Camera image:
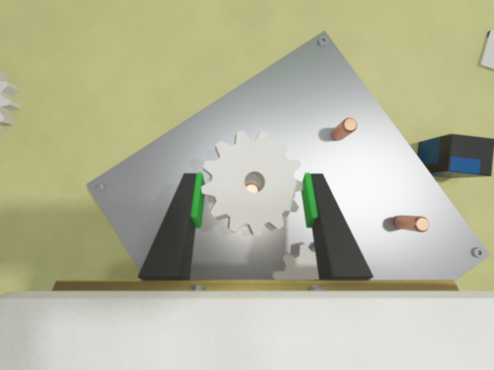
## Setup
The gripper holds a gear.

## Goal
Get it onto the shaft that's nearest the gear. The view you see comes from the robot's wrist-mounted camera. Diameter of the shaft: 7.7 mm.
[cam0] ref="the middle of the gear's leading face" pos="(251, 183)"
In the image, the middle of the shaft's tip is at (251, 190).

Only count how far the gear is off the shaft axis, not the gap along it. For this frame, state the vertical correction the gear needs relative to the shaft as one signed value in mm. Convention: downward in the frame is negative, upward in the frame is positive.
-3.1 mm
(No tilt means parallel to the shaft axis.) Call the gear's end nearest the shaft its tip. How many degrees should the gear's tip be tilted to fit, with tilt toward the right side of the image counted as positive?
11°
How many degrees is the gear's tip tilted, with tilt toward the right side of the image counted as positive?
-11°
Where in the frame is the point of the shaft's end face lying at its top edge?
(251, 184)
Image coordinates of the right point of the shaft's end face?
(257, 190)
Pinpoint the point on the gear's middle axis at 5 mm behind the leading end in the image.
(253, 182)
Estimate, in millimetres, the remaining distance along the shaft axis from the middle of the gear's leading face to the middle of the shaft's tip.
Can't tell exactly when looking along the axis: roughly 0 to 11 mm. A side view would help.
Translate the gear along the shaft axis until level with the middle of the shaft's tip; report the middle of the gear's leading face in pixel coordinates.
(251, 184)
